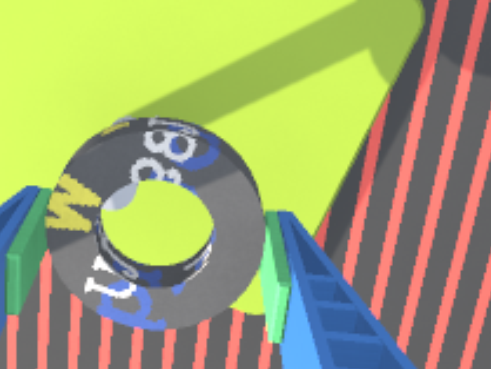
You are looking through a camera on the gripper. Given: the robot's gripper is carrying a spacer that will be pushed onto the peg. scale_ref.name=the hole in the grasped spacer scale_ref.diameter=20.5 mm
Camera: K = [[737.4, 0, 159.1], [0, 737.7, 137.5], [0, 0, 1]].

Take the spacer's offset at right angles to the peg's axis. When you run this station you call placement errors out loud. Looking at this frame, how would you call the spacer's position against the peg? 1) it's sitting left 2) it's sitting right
2
